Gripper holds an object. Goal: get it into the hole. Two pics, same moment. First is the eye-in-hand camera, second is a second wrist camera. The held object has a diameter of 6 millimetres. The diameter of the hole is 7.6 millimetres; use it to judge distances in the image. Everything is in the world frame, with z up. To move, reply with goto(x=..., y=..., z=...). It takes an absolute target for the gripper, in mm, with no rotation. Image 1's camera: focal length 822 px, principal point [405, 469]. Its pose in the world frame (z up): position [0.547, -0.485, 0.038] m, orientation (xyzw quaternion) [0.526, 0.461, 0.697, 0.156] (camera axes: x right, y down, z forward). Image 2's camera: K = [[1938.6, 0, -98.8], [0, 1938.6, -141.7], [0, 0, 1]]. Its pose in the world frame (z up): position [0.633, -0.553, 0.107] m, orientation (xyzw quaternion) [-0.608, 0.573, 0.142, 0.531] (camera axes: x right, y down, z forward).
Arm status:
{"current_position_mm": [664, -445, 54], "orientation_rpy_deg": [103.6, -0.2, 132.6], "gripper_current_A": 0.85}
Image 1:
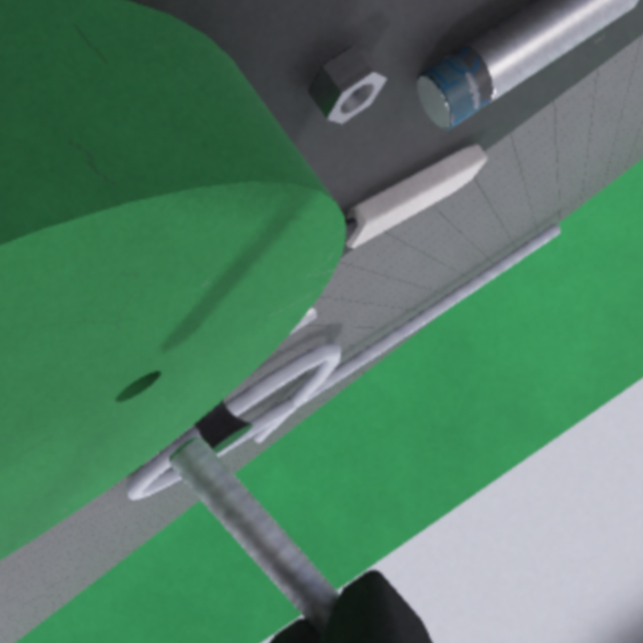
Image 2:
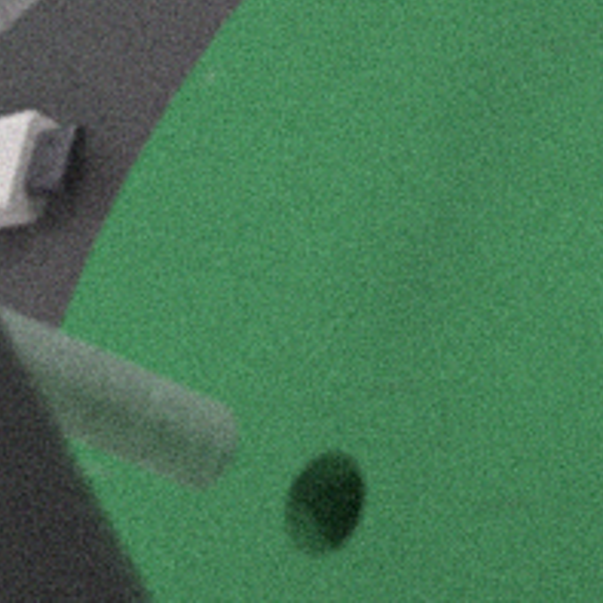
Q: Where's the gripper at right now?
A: [664, -445, 54]
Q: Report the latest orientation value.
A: [103.6, -0.2, 132.6]
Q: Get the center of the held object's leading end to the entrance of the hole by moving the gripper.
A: goto(x=664, y=-445, z=43)
